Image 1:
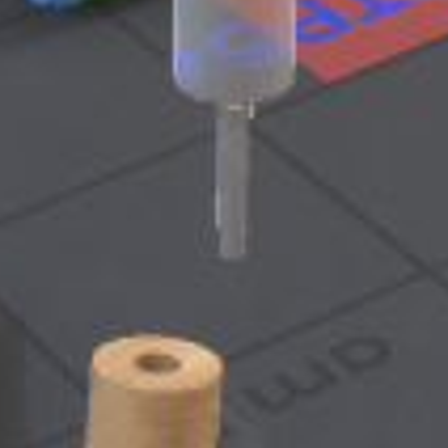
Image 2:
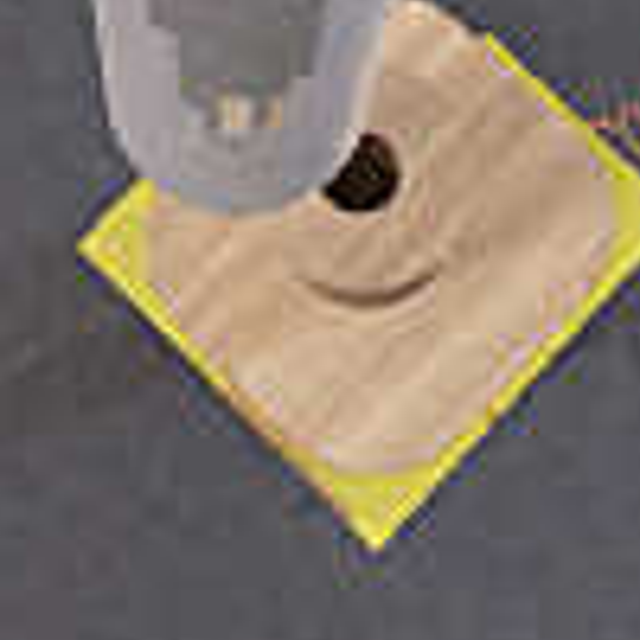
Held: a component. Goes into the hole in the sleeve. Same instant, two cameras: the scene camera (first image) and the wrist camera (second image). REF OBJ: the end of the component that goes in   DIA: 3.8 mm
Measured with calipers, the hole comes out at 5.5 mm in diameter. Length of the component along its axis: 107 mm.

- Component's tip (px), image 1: [232, 252]
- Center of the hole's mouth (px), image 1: [157, 363]
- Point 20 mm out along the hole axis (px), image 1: [171, 200]
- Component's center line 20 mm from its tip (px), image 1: [234, 99]
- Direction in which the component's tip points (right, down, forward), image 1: [-0.04, 0.89, 0.45]
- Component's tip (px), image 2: [232, 192]
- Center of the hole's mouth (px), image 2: [359, 172]
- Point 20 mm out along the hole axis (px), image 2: [355, 144]
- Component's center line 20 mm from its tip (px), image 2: [236, 100]
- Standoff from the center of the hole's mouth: 13.3 mm
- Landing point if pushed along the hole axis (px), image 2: [245, 207]
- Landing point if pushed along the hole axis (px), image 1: [222, 359]
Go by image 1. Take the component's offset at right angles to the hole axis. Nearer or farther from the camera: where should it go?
nearer
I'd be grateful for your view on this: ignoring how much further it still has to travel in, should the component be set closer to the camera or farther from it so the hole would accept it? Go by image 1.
closer
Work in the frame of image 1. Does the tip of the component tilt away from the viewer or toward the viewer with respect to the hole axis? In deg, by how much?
10 degrees away
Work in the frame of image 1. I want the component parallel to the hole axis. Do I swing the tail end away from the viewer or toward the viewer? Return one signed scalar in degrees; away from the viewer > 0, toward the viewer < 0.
+10
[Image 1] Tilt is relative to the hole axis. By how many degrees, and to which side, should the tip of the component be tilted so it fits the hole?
4° to the left
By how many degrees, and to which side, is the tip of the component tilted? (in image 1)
4° to the right
